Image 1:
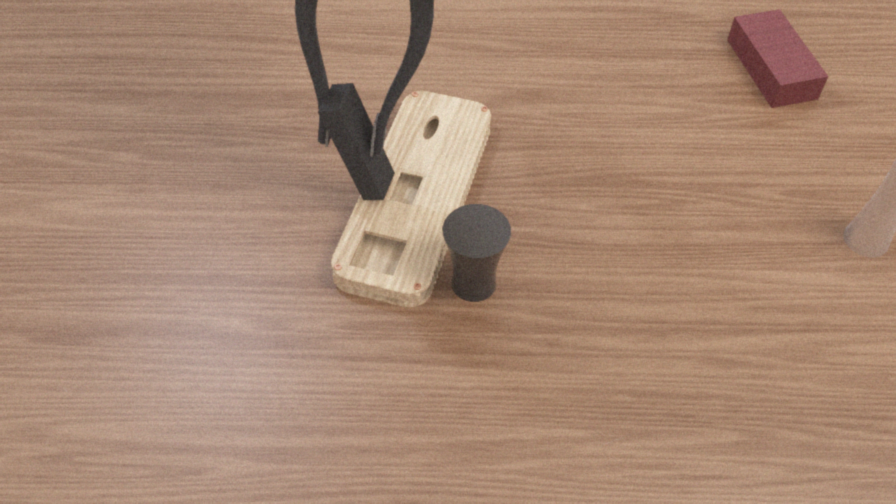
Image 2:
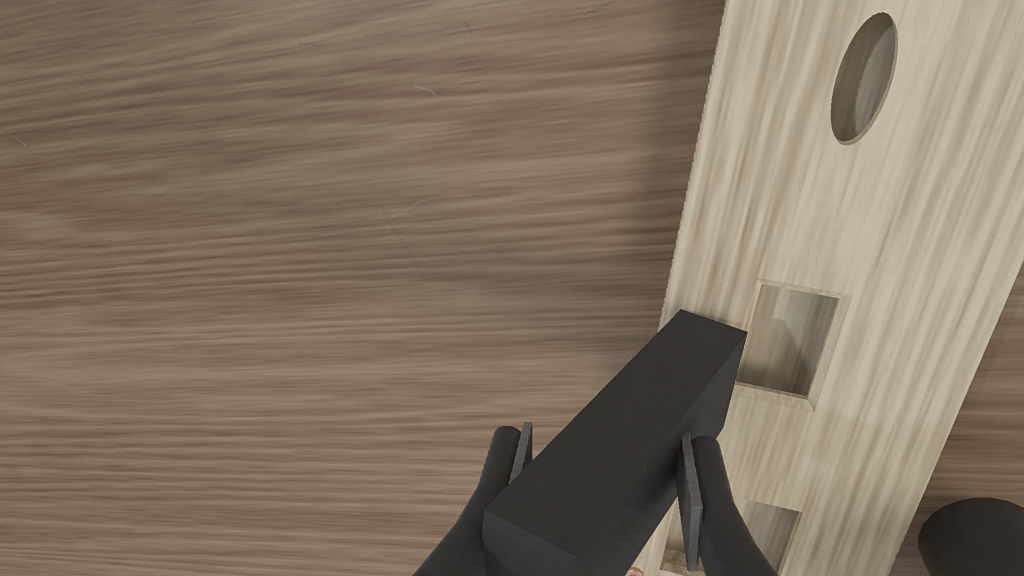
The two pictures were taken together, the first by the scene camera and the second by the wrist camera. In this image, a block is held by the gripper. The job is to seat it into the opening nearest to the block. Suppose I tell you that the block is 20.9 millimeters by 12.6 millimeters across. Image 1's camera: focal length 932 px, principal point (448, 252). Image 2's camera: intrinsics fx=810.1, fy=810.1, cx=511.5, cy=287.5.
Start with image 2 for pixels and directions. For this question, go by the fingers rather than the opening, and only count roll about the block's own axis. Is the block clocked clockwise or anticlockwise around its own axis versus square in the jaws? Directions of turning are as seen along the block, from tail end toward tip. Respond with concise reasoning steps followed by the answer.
Across its tip, its midline runs from (677, 356) to (731, 376)
Square in the fingers, that would run from (677, 359) to (732, 373)
So it's rolled about 7° clockwise
=> Clockwise

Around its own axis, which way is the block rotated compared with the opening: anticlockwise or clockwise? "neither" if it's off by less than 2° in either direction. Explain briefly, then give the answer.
Across its tip, its midline runs from (677, 356) to (731, 376)
Matched to the opening, that would run from (677, 356) to (731, 377)
So it's rolled about 0°
=> neither

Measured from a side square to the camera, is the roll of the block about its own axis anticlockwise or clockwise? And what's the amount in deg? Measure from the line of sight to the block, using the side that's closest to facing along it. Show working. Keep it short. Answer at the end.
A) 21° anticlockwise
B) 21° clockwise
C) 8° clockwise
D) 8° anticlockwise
Across its tip, its midline runs from (677, 356) to (731, 376)
Square to the camera, that would run from (681, 348) to (727, 384)
So it's rolled about 21° anticlockwise
=> A

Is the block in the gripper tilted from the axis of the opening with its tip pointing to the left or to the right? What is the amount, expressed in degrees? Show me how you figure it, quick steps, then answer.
Tip at (704, 366)
50 mm back along its center line: (581, 520)
If it were straight, that would be at (692, 560)
The difference has a component of 110.8 px to the left
At about 7.41 px/mm, that's 110.8 / 7.41 = 15.0 mm
Its tail end leans asin(15.0 / 50) = 17° that way, so its tip points to the right
=> Right, 17°

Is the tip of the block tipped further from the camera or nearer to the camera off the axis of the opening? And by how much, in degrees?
Further, 4°

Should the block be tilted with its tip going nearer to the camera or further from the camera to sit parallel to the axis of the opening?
Nearer

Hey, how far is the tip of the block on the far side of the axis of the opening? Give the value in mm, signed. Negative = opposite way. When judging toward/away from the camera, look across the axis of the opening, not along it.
3.2
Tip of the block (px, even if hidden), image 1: (379, 187)
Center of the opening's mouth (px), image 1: (406, 186)
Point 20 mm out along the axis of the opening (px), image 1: (405, 162)
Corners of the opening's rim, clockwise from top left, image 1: (400, 170), (423, 175), (411, 203), (388, 198)
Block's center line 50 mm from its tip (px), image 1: (347, 121)
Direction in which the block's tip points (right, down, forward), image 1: [0.29, 0.64, 0.71]
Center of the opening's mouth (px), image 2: (785, 346)
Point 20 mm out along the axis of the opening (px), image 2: (792, 408)
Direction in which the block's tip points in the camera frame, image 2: [0.52, -0.35, 0.78]
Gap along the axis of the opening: 1.8 mm
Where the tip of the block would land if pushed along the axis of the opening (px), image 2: (704, 361)
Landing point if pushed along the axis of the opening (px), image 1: (380, 190)

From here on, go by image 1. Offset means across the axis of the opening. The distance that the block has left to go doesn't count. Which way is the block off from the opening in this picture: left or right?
left

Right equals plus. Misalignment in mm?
-14.7 mm

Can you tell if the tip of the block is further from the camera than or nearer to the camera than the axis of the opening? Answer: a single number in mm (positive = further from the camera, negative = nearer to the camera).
-1.4

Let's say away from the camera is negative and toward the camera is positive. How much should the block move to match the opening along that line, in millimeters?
-1.4 mm
